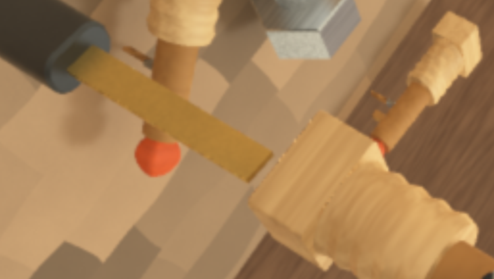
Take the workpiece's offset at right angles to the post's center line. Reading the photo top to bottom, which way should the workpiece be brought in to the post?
Toward the bottom
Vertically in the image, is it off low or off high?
High
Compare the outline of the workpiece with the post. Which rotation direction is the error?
Counterclockwise
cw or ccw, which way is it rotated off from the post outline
ccw
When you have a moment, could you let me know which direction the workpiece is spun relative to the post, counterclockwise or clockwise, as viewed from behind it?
Counterclockwise
